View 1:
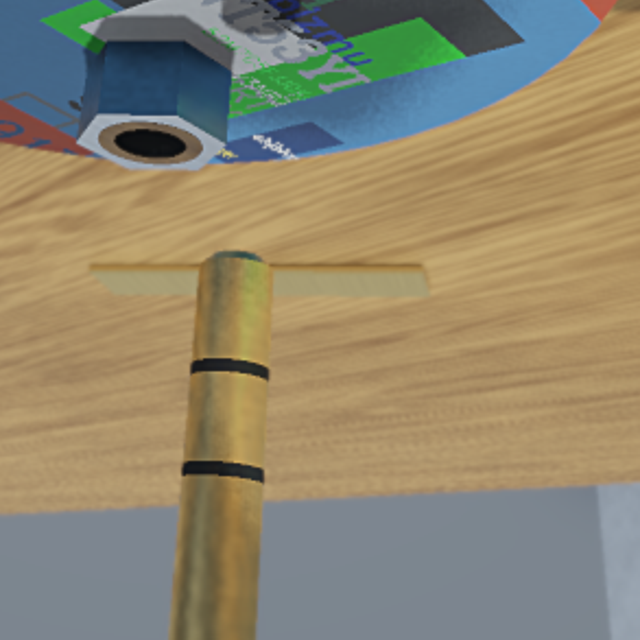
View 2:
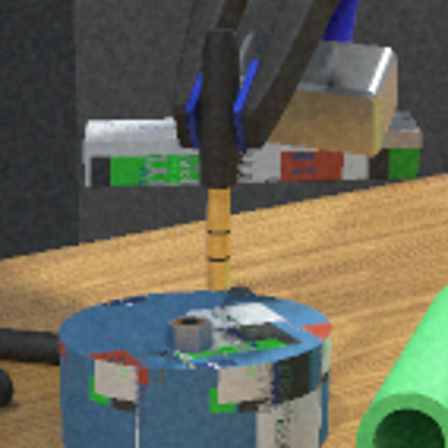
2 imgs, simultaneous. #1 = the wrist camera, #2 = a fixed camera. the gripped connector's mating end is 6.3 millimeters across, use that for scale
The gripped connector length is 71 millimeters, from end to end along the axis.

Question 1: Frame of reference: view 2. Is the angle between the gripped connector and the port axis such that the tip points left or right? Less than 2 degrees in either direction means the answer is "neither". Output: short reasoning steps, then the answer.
Tip at (218, 290)
50 mm back along its center line: (219, 110)
If it were straight, that would be at (219, 110)
The difference has a component of 0.0 px right
At about 3.68 px/mm, that's 0.0 / 3.68 = 0.0 mm
Its tail end leans asin(0.0 / 50) = 0° that way
Answer: neither
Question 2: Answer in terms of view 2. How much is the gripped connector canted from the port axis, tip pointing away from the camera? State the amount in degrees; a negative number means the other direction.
0
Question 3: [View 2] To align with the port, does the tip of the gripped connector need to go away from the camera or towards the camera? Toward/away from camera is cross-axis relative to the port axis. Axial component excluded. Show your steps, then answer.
View 2: tip at (218, 290), port at (189, 322)
View 1: tip at (237, 258), port at (150, 143)
Let g be the gap along the axis, d the offset away from view 2's camera, and s the offset to the right in view 2
s ≈ 8.1 mm
In view 2 it looks 8.8 mm out along the axis: 0.96 g + 0.28 d = 8.8
In view 1 it looks 8.8 mm out along the axis: 0.92 g - 0.36 d - 0.14 s = 8.8
Solving: g = 9.9 mm, d = -2.4 mm
Answer: away
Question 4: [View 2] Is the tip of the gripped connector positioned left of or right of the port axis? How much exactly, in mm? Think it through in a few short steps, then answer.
Tip at (218, 290), port at (189, 322)
Gap along the axis ≈ 9.9 mm
Pushed straight in, it lands at (217, 324)
Its miss has a component of 28.3 px right
Scale that way ≈ 3.5 px/mm
Offset = 28.3 / 3.5 = 8.1 mm
Answer: right, 8.1 mm
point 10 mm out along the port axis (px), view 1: (138, 252)
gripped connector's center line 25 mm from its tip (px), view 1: (215, 592)
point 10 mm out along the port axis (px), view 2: (189, 287)
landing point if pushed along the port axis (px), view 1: (244, 150)
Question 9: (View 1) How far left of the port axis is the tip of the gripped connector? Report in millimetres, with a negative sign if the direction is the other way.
-8.4
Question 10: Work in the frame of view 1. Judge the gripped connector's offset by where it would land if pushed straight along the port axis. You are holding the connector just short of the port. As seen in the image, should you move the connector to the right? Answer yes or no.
No
